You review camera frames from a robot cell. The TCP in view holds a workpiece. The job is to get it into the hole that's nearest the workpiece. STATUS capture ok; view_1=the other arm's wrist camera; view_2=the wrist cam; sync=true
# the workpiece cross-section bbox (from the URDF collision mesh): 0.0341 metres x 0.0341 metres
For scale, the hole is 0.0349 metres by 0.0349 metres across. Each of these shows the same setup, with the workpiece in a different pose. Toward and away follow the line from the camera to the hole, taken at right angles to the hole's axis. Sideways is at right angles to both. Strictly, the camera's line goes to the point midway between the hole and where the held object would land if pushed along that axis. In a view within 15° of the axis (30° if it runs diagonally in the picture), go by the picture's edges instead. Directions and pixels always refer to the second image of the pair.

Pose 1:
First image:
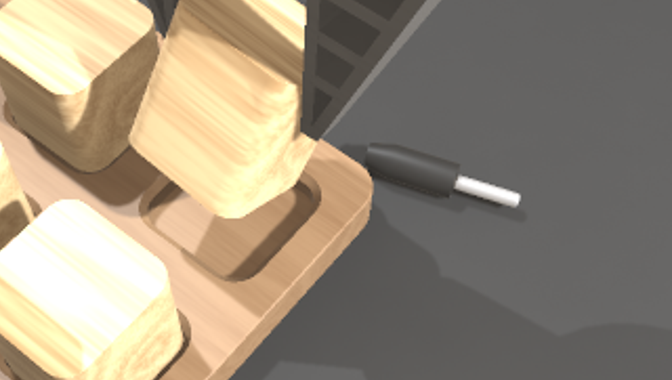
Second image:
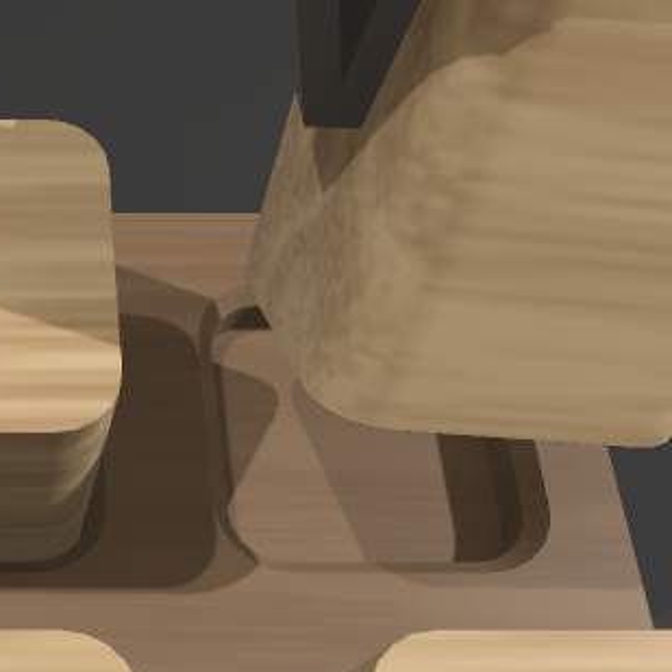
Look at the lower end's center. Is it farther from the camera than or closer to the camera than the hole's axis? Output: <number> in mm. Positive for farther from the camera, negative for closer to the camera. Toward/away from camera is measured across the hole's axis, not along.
-2.5
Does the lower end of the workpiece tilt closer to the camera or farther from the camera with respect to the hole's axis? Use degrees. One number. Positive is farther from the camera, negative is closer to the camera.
-26.9
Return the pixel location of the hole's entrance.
[367, 419]
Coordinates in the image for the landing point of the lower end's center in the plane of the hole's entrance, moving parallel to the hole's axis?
[360, 436]
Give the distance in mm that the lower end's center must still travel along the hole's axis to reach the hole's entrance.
21.0 mm

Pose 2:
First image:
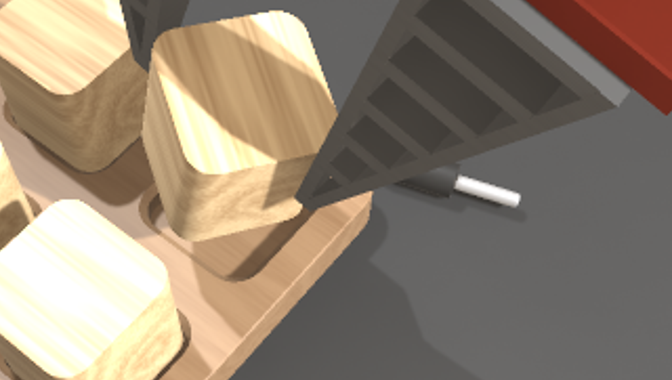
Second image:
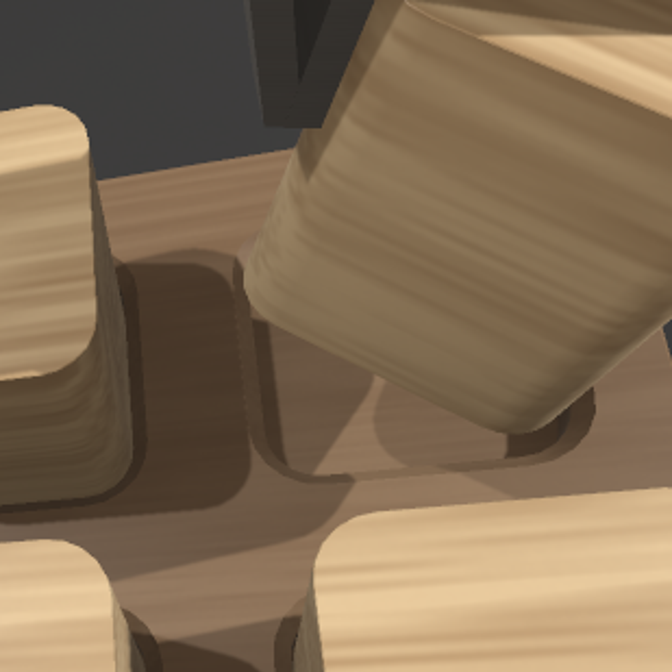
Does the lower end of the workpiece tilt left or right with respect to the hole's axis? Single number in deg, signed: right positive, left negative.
-12.8
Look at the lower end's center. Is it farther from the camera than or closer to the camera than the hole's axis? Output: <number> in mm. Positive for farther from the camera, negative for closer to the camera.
-1.6
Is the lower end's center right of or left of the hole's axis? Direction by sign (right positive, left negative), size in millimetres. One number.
1.6
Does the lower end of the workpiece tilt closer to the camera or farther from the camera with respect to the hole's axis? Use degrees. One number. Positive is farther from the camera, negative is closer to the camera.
-6.2
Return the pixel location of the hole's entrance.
[401, 331]
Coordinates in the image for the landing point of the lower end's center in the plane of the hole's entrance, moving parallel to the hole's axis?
[411, 345]
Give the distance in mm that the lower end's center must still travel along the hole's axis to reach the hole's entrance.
19.1 mm

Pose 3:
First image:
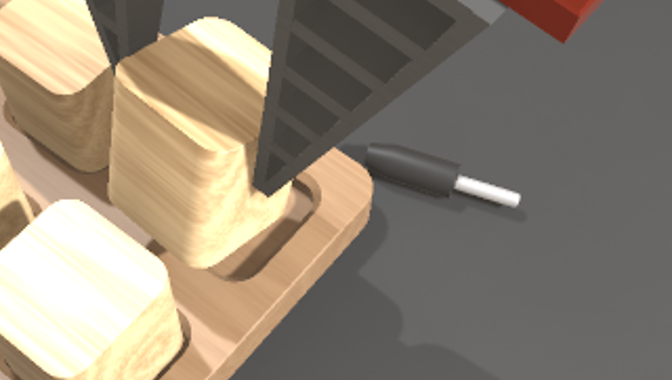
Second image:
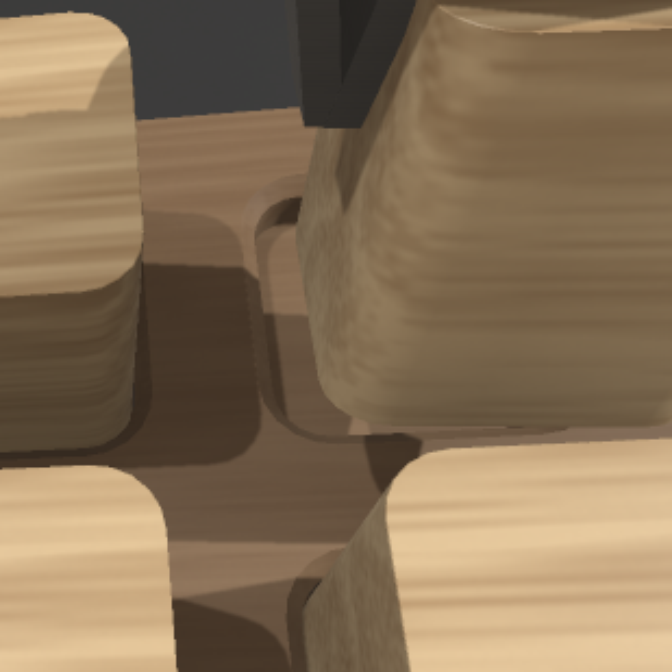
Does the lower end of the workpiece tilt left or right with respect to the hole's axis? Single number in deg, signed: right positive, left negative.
7.2
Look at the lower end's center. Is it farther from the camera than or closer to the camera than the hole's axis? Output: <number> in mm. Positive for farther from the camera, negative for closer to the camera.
-9.3
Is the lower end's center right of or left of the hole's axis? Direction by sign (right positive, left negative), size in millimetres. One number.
6.4
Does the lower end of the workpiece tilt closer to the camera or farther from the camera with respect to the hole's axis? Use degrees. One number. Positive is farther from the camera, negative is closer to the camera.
-13.8
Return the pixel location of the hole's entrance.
[412, 295]
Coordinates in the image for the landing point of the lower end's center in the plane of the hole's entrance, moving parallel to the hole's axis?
[430, 376]
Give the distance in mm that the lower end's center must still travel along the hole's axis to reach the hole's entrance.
15.1 mm

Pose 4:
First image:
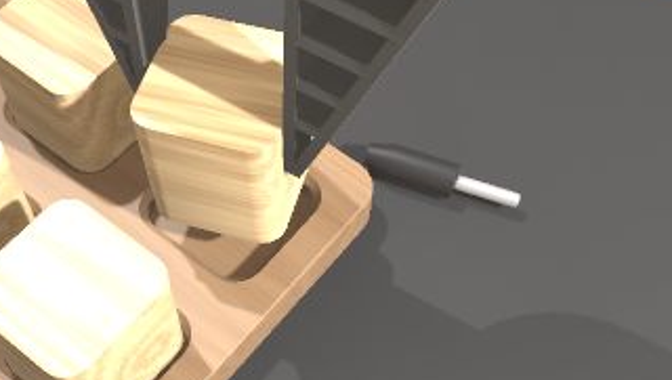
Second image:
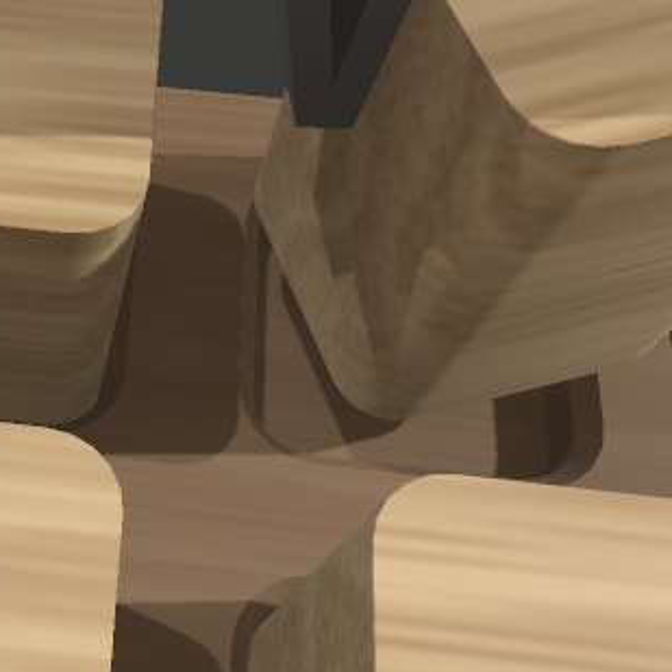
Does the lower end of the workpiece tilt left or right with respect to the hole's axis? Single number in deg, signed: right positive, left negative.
2.1
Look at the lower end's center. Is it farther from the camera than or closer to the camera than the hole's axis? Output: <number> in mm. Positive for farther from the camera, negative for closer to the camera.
2.4
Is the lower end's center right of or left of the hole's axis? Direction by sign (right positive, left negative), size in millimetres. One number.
-1.5
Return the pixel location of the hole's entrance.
[416, 319]
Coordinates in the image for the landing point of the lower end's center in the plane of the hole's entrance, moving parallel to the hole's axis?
[415, 298]
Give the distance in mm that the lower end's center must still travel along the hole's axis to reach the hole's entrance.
7.8 mm

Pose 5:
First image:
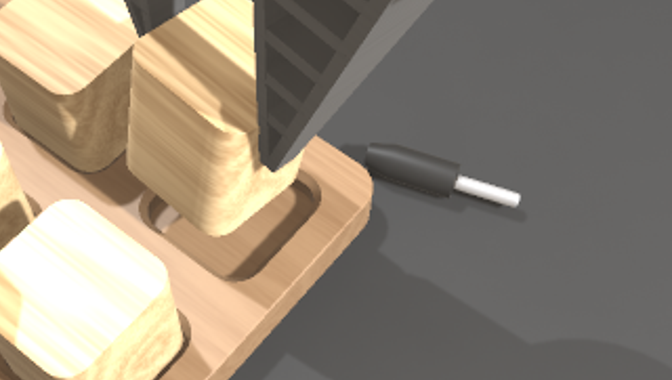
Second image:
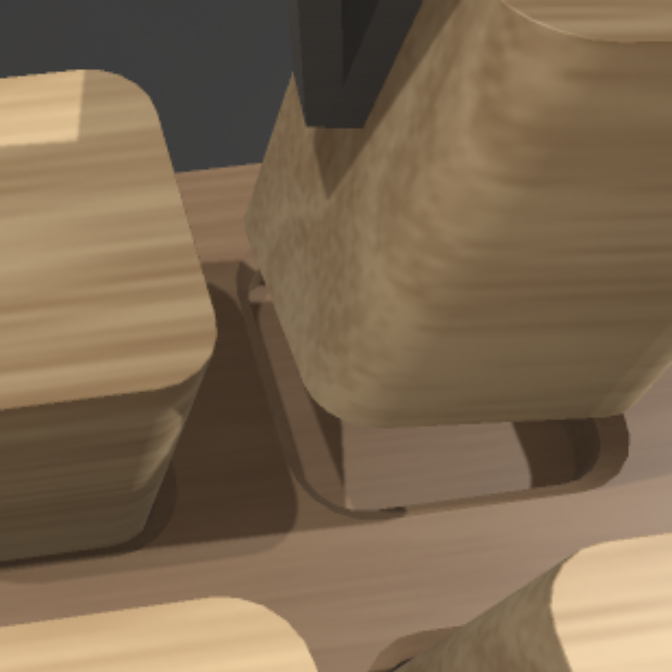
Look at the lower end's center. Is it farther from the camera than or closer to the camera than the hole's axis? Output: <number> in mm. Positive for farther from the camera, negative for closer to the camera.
-3.5
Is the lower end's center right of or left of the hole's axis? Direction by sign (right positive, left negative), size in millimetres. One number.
-3.2
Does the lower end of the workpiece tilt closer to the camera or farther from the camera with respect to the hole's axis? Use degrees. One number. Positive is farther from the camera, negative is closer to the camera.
-10.6
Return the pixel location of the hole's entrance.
[425, 354]
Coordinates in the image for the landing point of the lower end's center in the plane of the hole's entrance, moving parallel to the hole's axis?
[386, 360]
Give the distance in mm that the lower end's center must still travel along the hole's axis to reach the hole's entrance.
12.1 mm

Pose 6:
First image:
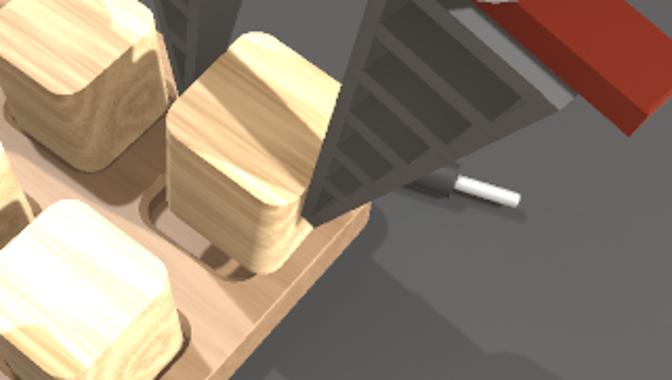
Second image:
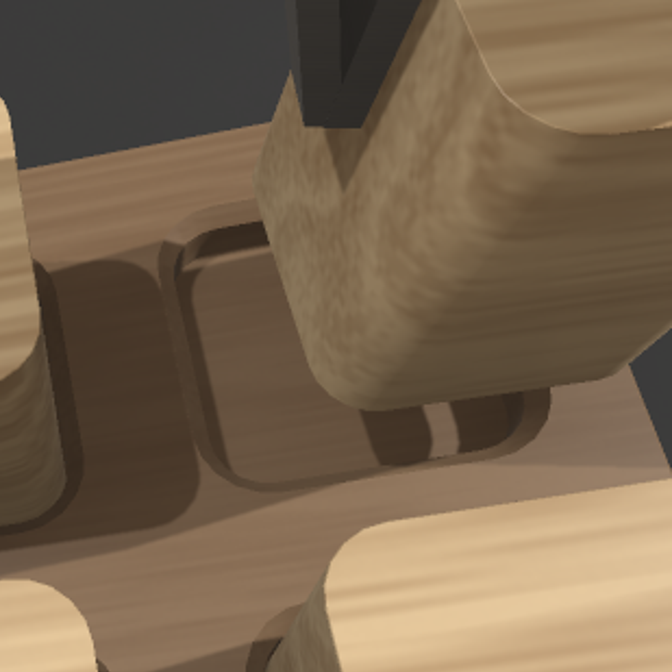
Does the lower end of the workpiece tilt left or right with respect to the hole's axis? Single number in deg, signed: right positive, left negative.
-7.0
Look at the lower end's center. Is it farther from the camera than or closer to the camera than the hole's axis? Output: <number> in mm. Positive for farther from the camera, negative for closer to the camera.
4.9
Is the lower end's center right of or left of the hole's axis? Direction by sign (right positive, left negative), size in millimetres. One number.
6.2
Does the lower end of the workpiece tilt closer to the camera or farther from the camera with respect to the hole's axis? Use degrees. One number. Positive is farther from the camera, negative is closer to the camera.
-4.7
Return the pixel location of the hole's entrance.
[343, 323]
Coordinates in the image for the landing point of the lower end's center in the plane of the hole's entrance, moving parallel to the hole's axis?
[411, 307]
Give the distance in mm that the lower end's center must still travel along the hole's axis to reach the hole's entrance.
10.0 mm
